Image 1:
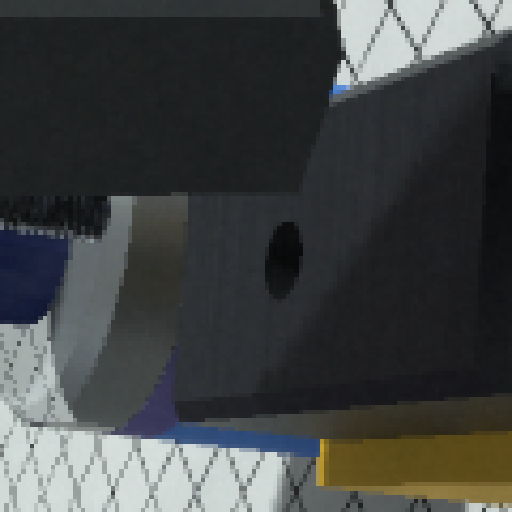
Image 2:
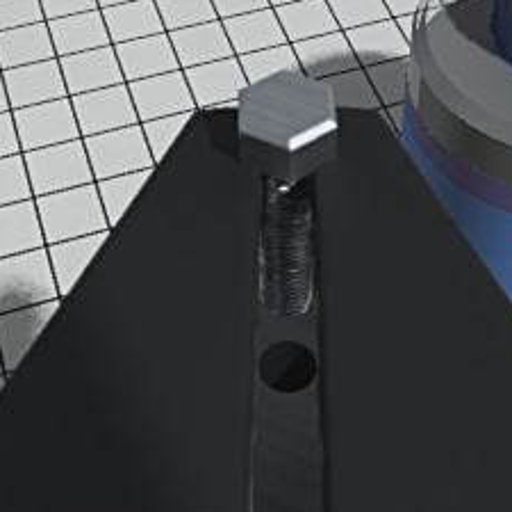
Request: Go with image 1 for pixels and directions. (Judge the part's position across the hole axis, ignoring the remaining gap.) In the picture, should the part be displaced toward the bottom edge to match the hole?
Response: Yes

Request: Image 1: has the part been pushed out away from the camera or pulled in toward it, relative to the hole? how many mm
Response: pulled in toward the camera, 2 mm

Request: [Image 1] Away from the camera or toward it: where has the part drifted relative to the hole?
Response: Toward it
